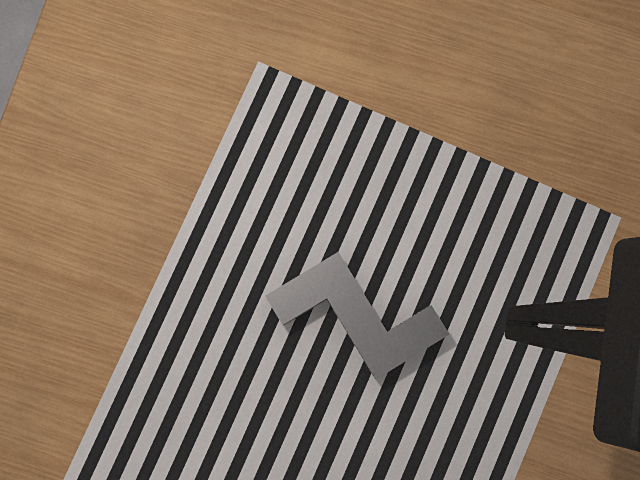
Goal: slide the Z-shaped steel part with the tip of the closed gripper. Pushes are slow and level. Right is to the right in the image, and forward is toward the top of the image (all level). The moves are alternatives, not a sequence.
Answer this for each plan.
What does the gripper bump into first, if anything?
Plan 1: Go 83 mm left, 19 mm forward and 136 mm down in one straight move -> The Z-shaped steel part
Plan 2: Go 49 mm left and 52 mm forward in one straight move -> Nothing
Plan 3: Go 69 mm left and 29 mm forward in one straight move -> Nothing
